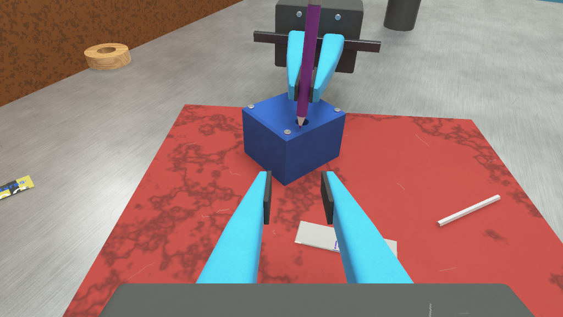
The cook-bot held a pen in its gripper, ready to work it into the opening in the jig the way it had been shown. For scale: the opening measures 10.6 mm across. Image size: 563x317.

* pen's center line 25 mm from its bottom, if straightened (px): (302, 97)
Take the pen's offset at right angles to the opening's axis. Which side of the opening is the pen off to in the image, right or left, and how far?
Left, 1 mm
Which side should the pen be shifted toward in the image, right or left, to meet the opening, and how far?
Right, 1 mm
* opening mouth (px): (302, 121)
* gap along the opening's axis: 2 mm
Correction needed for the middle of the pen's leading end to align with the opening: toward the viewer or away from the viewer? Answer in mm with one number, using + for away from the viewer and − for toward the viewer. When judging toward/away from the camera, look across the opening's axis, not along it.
13
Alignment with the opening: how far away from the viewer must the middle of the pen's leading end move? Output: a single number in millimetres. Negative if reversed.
13
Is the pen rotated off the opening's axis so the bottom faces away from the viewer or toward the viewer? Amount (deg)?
3° toward
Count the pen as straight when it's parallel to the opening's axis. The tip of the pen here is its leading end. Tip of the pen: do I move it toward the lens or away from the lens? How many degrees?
Away from the lens, 3°
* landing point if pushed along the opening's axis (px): (299, 130)
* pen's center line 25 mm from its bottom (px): (303, 97)
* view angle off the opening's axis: 58°
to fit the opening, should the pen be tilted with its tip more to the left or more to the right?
right
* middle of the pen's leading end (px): (299, 128)
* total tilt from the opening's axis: 4°
